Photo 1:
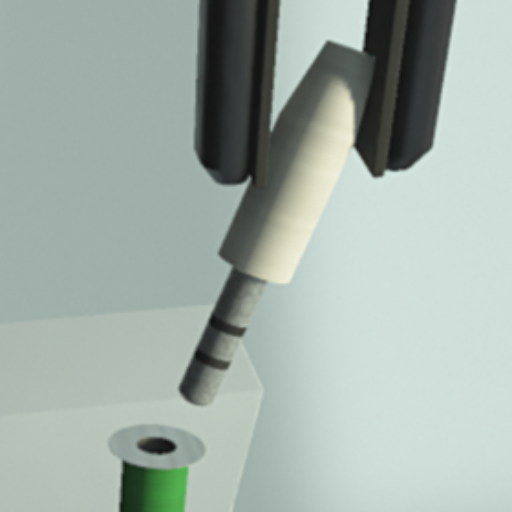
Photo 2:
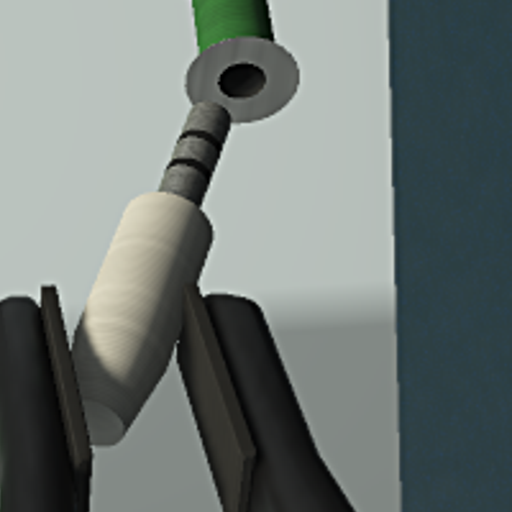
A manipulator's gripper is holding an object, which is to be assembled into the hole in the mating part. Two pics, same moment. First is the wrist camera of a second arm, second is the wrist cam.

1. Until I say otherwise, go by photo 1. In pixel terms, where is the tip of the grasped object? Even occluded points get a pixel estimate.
(193, 399)
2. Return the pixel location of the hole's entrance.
(156, 446)
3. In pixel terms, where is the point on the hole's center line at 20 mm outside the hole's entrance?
(171, 248)
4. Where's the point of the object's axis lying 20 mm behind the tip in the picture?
(281, 205)
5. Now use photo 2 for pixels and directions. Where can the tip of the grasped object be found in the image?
(211, 114)
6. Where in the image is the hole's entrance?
(242, 80)
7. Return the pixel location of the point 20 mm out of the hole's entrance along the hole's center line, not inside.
(269, 251)
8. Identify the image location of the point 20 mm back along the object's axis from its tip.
(147, 280)
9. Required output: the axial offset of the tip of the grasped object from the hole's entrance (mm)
5.2
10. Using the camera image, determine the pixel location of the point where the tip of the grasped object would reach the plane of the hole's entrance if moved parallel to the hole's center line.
(206, 73)
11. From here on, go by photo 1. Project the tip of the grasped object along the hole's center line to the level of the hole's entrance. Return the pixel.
(188, 448)
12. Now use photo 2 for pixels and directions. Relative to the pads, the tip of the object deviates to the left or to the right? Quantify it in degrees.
23° right
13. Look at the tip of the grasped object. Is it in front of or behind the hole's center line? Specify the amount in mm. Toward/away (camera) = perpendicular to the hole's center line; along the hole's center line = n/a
1.3 mm in front
